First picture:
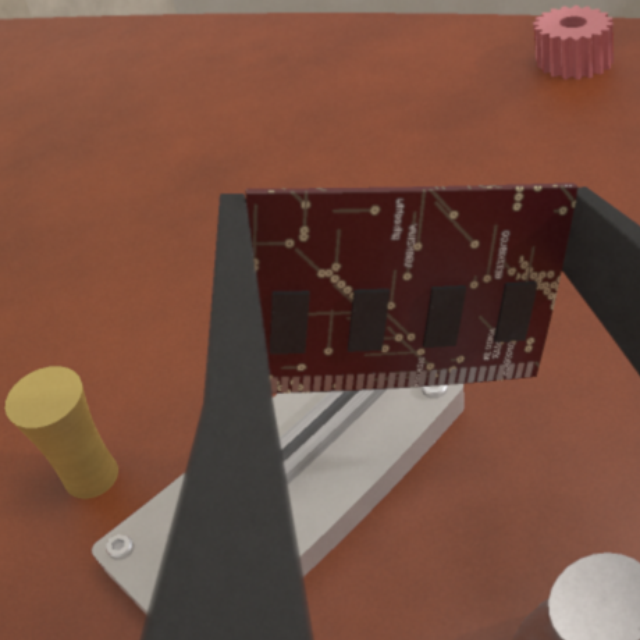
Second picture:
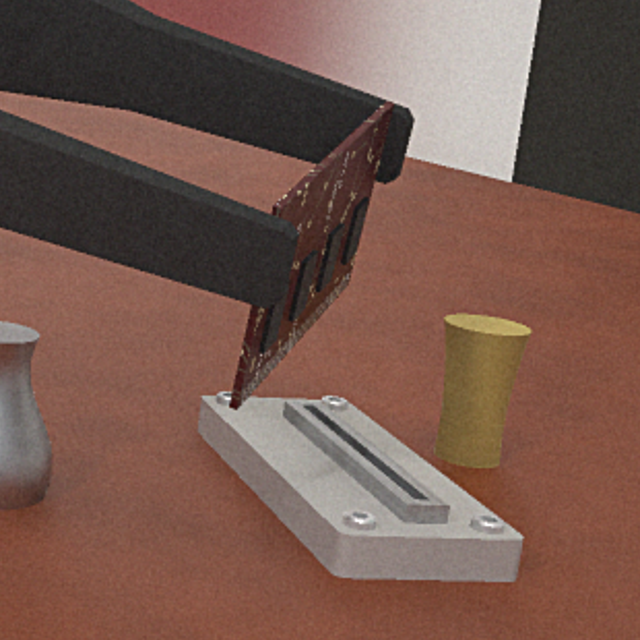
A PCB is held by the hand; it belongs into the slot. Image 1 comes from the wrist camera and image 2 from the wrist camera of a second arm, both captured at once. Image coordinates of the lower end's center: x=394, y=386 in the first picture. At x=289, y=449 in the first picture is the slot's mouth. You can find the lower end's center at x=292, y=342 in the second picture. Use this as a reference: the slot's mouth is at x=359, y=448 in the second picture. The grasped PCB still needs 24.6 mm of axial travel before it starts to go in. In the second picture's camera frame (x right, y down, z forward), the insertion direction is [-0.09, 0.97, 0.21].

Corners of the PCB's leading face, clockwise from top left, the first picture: x=245, y=389, x=529, y=373, x=532, y=378, x=245, y=394
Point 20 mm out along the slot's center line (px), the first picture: x=271, y=393
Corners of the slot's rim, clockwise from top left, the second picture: x=300, y=404, x=313, y=405, x=429, y=499, x=414, y=499
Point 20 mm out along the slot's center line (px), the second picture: x=373, y=353
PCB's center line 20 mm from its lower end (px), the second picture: x=314, y=251
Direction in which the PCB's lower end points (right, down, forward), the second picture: [-0.09, 0.86, 0.50]
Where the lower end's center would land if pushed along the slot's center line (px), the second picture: x=275, y=464
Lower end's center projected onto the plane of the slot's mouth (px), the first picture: x=404, y=459

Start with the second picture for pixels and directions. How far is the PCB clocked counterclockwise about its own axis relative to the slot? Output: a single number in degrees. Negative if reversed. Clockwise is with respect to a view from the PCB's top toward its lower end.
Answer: -39

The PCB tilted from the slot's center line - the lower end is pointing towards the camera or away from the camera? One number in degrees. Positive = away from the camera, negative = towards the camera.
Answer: 17

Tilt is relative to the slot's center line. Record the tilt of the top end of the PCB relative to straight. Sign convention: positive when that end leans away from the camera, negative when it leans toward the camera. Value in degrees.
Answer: -17°

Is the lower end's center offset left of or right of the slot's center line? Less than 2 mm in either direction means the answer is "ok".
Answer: Left

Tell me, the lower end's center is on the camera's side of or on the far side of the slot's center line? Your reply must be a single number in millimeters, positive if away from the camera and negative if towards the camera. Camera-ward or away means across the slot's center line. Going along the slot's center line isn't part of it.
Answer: -20.4

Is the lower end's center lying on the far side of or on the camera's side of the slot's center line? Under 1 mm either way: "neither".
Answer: Camera's side

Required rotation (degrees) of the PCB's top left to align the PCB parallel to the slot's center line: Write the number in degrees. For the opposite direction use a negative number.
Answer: 5

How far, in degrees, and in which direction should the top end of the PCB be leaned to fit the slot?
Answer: 5° to the left
